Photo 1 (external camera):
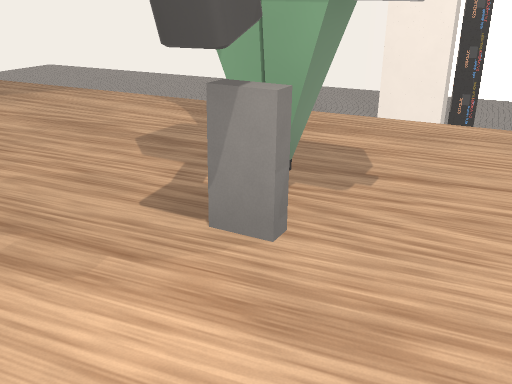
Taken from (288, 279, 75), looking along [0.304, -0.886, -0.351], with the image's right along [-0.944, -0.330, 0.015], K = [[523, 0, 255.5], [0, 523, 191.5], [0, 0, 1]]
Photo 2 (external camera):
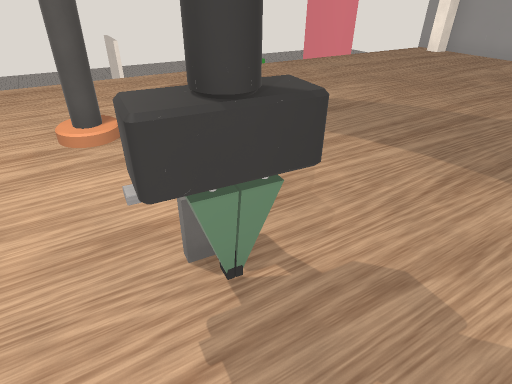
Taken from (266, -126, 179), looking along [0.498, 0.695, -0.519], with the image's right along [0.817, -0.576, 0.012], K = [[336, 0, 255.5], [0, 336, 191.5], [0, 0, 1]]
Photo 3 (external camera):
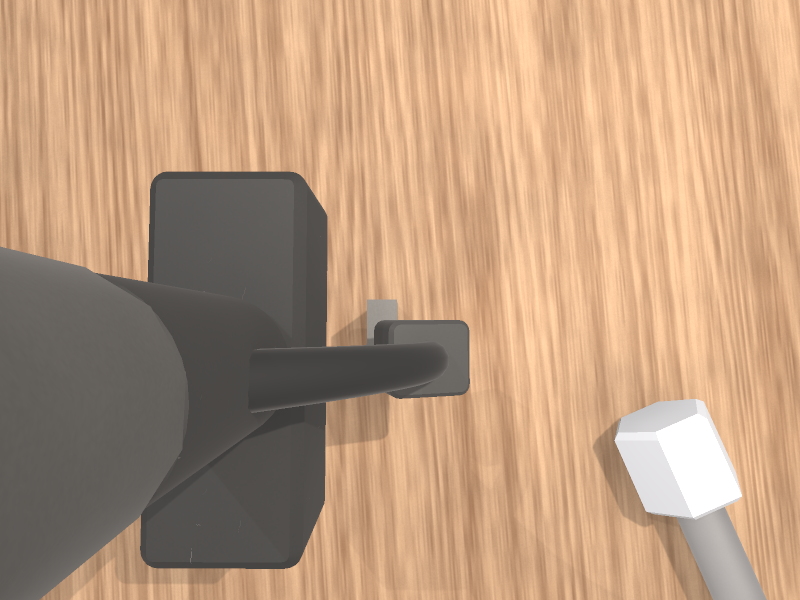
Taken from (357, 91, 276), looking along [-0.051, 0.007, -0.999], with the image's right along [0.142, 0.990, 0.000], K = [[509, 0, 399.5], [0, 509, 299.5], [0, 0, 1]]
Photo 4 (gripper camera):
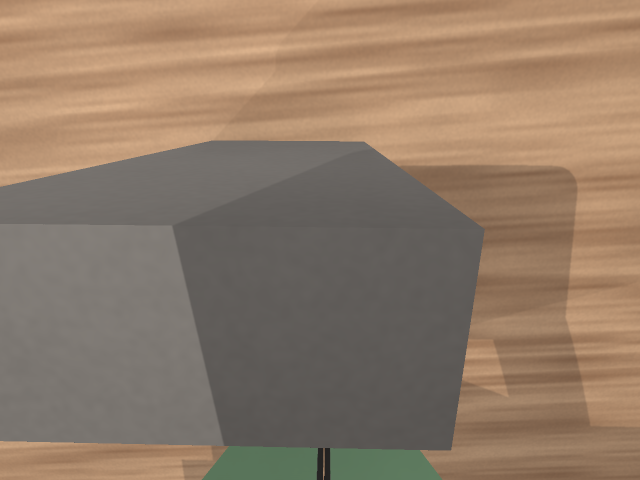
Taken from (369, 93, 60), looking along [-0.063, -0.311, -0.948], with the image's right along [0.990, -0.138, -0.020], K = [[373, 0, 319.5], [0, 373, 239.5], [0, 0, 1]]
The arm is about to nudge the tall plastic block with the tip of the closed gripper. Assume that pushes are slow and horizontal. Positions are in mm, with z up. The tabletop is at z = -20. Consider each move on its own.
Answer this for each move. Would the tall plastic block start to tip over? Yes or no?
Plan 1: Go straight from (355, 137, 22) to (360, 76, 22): Yes
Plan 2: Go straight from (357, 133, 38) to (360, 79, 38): Yes
